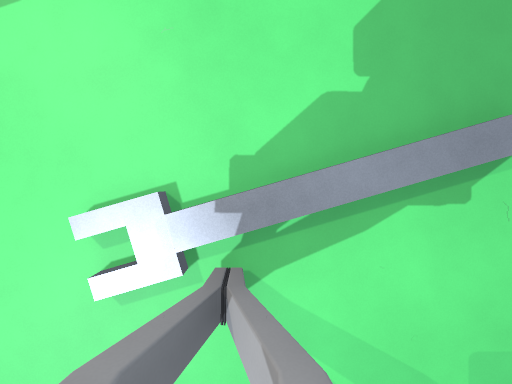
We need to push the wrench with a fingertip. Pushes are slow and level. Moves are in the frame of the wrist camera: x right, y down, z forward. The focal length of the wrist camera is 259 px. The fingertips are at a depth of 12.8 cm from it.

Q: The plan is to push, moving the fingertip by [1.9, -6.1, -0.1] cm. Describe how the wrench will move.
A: It slides, and turns clockwise by about 20° (seen from above).

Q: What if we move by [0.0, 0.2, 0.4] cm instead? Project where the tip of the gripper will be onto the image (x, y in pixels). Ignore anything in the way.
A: [229, 284]
